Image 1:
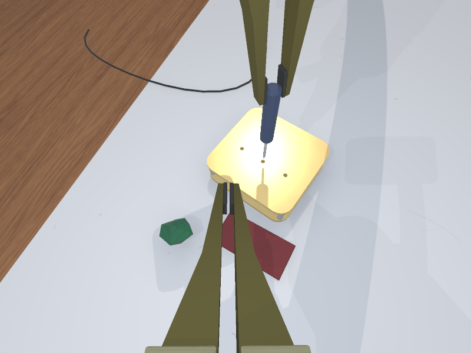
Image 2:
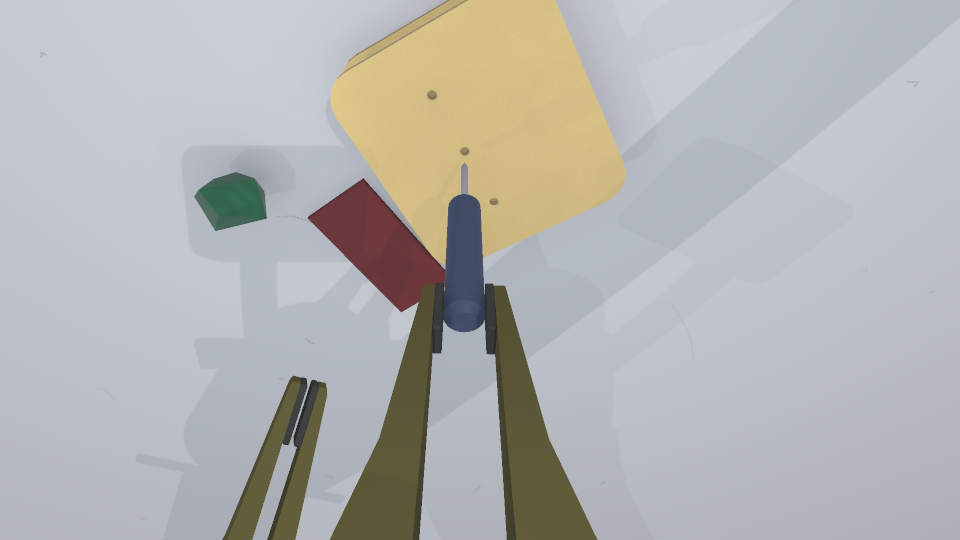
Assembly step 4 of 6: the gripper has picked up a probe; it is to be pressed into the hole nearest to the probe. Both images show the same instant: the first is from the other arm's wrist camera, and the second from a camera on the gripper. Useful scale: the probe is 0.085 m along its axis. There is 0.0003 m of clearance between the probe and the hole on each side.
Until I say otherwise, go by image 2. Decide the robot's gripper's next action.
Shift the probe 1 mm closer to the camera. Then push it straight in.
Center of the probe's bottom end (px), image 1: (263, 158)
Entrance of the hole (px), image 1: (263, 161)
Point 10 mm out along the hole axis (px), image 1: (263, 155)
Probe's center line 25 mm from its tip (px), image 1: (265, 142)
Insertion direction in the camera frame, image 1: [0.05, 0.44, 0.90]
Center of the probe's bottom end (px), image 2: (464, 163)
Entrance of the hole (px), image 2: (464, 152)
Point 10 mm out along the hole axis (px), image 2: (464, 163)
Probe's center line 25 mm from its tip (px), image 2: (464, 197)
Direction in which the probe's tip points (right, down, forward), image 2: [-0.02, -0.59, 0.81]
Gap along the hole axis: 7 mm
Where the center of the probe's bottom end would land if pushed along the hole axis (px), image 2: (464, 154)
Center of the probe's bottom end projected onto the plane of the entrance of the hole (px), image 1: (263, 162)
